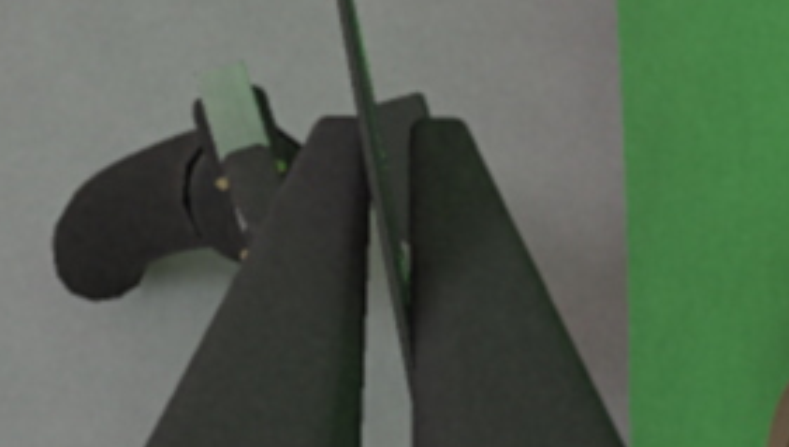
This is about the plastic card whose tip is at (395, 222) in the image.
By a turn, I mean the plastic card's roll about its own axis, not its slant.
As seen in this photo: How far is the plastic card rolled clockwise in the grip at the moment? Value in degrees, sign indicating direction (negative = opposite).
-11.2
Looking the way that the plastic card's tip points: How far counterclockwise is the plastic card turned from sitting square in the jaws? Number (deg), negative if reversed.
11.2
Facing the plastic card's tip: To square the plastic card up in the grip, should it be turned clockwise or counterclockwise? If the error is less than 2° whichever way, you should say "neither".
counterclockwise
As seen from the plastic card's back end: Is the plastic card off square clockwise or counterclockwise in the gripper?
counterclockwise
